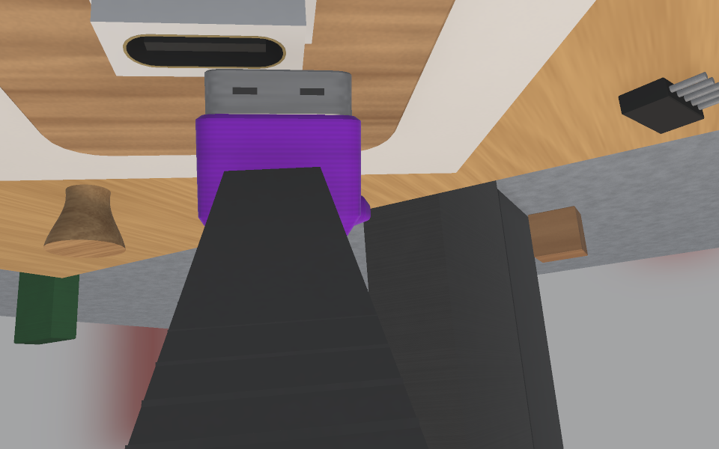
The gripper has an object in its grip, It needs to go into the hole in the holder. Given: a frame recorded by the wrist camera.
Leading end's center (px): [279, 73]
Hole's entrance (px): [206, 52]
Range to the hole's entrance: 9.0 cm
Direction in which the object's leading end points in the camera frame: [0.00, -1.00, -0.10]
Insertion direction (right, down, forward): [-0.07, -0.96, 0.27]
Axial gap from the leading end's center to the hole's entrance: 3.1 mm
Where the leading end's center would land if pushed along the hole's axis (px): [278, 53]
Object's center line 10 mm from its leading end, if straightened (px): [281, 138]

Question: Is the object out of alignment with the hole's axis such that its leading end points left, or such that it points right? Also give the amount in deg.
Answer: 0°

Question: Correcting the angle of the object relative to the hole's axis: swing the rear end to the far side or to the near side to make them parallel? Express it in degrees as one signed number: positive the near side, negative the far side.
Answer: 22

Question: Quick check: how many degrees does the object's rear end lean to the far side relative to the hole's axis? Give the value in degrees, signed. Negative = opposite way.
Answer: 22

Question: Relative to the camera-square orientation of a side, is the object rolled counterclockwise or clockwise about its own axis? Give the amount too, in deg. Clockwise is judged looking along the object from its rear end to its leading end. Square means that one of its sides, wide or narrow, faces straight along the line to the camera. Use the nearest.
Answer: Counterclockwise, 1°

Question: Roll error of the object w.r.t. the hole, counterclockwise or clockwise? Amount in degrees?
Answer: Counterclockwise, 2°
